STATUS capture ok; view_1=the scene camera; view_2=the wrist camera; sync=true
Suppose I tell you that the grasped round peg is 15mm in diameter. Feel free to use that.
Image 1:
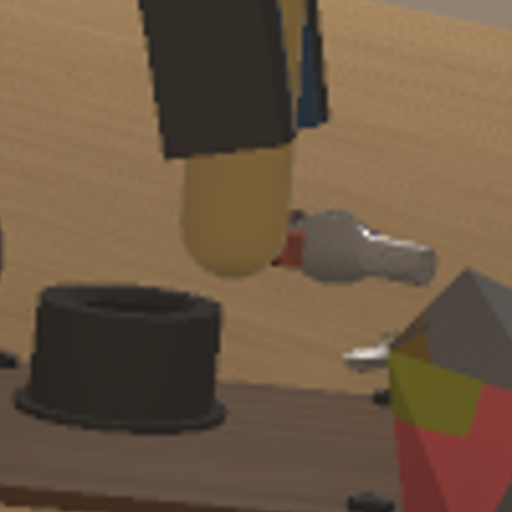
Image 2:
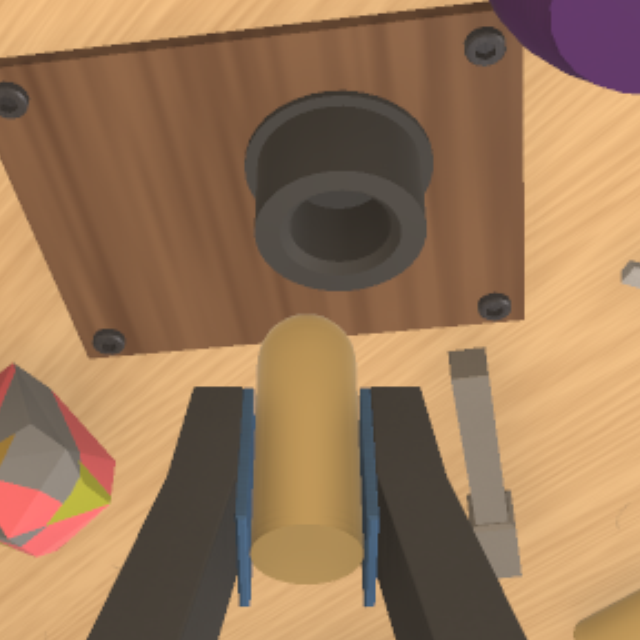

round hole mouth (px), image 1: [131, 300]
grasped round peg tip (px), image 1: [230, 277]
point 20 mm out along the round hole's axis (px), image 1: [146, 159]
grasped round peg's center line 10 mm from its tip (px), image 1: [235, 205]
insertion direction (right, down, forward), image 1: [-0.11, 0.99, 0.00]
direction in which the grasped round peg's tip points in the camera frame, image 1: [-0.07, 1.00, 0.00]
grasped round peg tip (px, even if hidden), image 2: [306, 327]
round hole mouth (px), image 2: [340, 234]
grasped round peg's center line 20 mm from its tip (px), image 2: [306, 430]
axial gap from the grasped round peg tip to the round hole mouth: 5.9 mm
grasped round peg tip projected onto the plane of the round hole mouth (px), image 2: [306, 298]
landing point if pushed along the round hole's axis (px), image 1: [226, 319]

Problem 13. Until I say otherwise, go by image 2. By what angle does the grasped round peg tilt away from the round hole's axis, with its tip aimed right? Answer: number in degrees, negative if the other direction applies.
0

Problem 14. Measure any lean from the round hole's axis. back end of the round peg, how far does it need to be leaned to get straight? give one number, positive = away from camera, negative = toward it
+2°

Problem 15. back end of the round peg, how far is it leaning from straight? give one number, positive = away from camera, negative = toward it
-2°

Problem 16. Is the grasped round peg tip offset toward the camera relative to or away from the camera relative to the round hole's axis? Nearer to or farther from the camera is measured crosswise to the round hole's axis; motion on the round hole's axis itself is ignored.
away

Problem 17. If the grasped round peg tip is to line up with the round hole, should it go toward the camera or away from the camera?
toward

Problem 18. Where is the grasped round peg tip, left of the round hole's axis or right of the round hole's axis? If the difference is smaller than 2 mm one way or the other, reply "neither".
left

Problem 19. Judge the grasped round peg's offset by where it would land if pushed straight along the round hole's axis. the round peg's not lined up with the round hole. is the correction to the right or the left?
to the right

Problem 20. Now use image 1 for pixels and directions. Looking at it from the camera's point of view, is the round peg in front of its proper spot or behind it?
front

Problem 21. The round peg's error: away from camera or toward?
Toward the camera.
